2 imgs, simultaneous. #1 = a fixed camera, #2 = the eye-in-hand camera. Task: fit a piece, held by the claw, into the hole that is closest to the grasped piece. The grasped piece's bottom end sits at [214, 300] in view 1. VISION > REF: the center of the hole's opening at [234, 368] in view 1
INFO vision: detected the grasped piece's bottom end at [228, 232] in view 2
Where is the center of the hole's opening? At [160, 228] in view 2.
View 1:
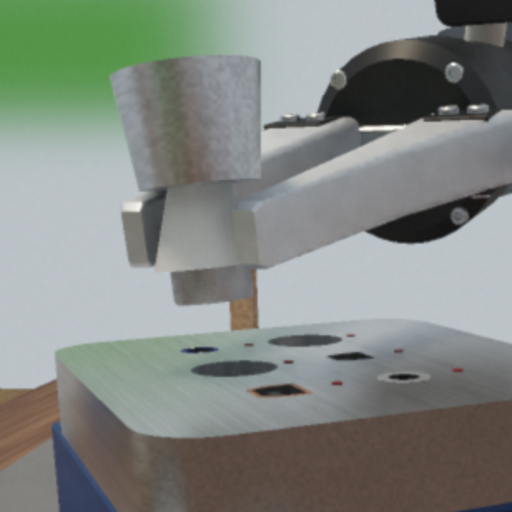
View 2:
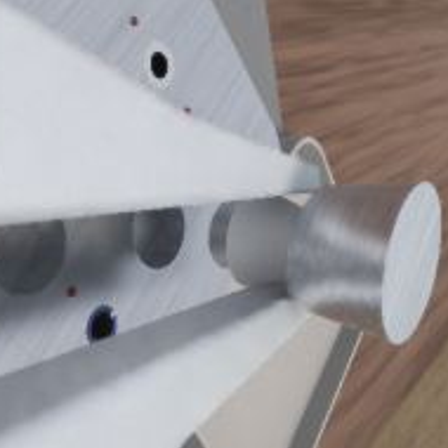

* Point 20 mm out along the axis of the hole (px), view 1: [229, 267]
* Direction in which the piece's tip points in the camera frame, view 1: [0.10, 0.97, 0.20]
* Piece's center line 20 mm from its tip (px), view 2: [310, 245]
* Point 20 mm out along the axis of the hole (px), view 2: [236, 232]
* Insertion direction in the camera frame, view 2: [-0.88, 0.00, 0.47]
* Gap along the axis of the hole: 14.2 mm
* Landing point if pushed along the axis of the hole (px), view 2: [176, 229]
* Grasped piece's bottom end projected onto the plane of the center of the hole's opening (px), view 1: [218, 373]

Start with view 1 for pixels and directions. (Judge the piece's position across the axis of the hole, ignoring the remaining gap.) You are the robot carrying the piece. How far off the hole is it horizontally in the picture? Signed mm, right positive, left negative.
-3.3 mm

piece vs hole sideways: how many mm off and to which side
3.3 mm, left

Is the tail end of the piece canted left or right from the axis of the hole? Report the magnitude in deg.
4° left

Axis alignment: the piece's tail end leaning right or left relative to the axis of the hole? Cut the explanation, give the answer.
Left

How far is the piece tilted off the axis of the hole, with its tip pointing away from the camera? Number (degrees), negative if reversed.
-2

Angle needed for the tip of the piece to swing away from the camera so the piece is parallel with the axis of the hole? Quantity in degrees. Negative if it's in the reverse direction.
2

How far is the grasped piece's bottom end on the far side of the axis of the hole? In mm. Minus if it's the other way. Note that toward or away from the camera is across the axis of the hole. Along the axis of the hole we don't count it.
-4.6

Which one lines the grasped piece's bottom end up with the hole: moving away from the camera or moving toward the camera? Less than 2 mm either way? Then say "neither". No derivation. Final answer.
Away
